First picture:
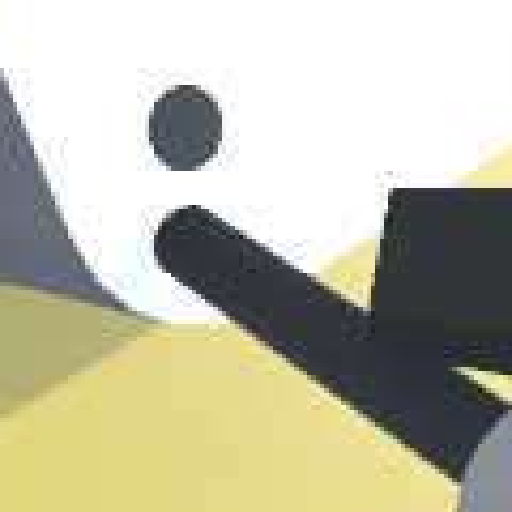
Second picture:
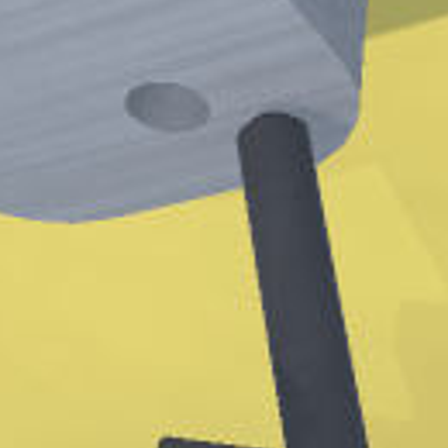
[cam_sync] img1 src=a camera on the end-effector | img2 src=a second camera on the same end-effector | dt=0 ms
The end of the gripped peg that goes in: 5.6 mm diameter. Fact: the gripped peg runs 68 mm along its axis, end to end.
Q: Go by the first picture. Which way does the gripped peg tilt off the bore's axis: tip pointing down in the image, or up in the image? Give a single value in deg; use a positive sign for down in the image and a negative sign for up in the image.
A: -13

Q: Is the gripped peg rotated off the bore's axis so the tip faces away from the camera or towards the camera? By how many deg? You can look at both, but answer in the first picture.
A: 1° away

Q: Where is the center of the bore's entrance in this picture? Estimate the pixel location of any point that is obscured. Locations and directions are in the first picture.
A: (186, 128)

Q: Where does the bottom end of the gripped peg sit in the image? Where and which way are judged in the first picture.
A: (180, 236)

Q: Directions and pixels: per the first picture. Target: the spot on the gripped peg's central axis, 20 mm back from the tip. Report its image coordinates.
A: (315, 329)

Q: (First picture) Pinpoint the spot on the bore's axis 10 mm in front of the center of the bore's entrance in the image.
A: (258, 133)

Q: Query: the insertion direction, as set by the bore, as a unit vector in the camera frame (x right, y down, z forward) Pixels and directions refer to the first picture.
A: [-0.38, 0.07, 0.92]

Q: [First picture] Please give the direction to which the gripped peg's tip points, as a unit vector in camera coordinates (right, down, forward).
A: [-0.33, -0.16, 0.93]

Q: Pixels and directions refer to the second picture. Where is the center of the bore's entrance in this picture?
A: (167, 107)

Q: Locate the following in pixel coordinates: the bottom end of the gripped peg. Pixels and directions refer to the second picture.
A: (270, 124)

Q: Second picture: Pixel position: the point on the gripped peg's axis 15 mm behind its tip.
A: (300, 296)

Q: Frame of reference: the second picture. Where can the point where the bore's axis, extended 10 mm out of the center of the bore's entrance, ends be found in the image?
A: (149, 216)

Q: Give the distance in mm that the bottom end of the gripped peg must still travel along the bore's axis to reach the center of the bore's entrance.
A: 1 mm

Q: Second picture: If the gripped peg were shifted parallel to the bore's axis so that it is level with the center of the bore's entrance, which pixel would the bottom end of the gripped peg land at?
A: (271, 116)

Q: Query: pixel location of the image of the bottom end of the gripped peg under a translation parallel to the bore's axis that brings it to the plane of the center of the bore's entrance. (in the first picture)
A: (175, 236)
